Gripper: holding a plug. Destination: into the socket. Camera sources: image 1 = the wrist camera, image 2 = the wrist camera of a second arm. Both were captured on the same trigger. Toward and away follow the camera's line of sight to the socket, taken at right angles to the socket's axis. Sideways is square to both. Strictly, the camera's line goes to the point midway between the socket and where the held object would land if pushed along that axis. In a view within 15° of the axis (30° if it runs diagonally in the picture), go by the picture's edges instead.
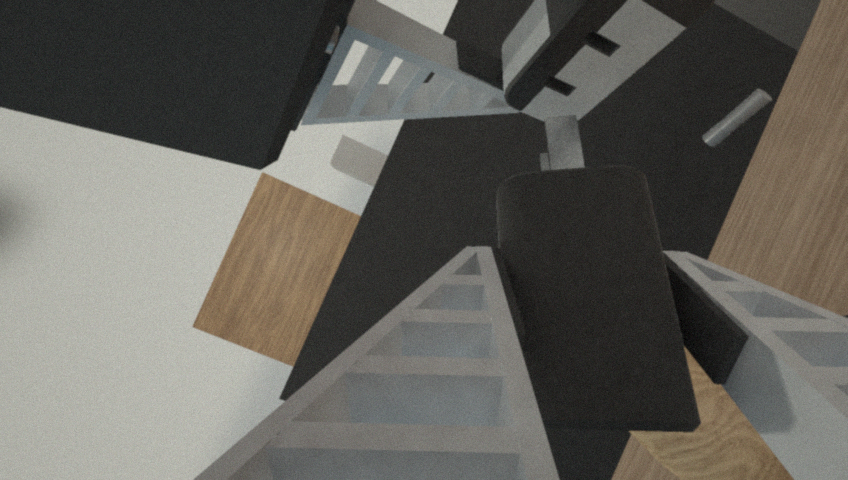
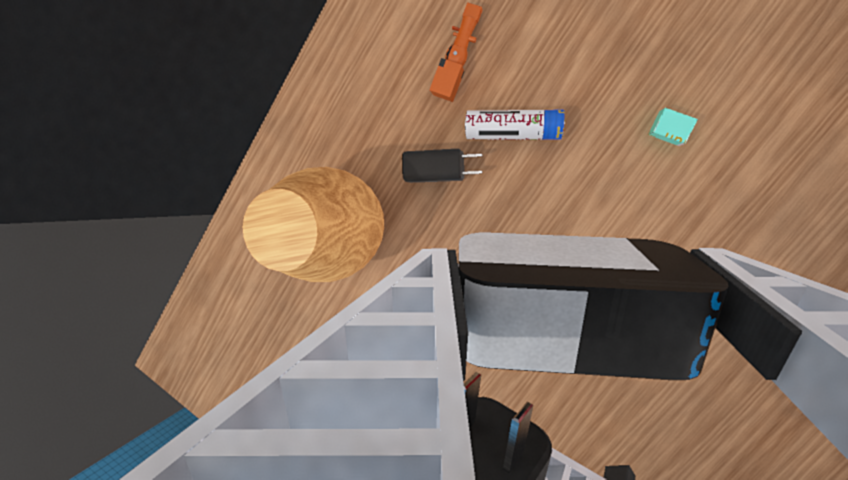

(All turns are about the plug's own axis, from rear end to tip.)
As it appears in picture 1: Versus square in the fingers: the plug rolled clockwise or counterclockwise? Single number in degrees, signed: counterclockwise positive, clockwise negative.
+10

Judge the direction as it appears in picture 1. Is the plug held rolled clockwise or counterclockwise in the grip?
Counterclockwise

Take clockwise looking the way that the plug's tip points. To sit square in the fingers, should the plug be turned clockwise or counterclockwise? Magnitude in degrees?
Clockwise, 10°

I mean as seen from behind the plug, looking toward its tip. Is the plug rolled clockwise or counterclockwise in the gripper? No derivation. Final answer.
Counterclockwise
